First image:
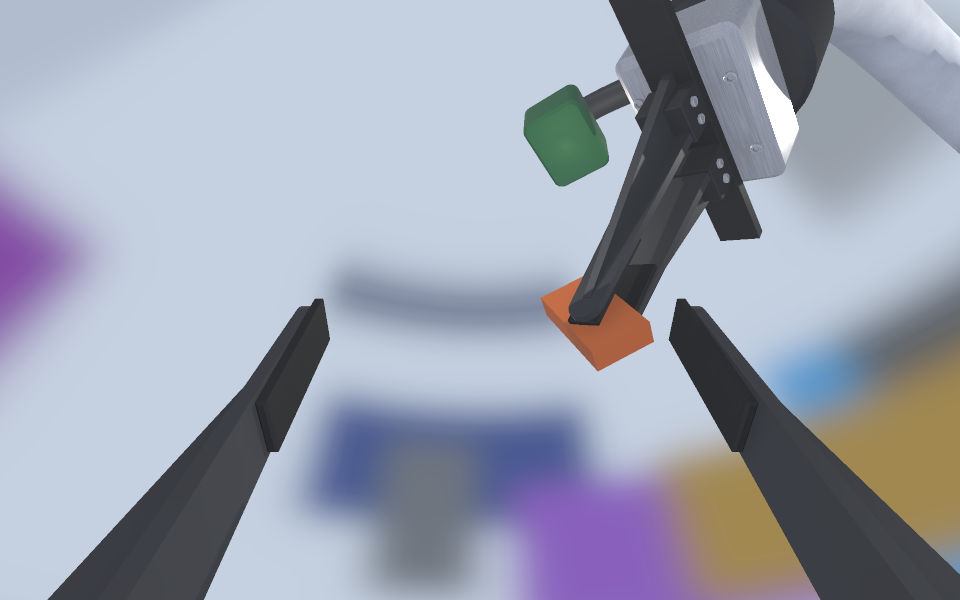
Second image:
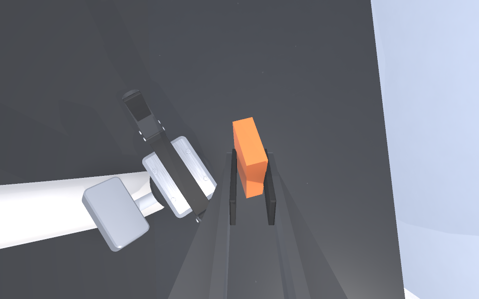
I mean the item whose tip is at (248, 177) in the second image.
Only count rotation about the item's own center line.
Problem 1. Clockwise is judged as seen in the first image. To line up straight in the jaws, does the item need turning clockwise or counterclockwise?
Counterclockwise

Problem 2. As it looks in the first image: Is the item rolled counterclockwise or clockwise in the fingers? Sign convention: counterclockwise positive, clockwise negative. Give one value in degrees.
-16
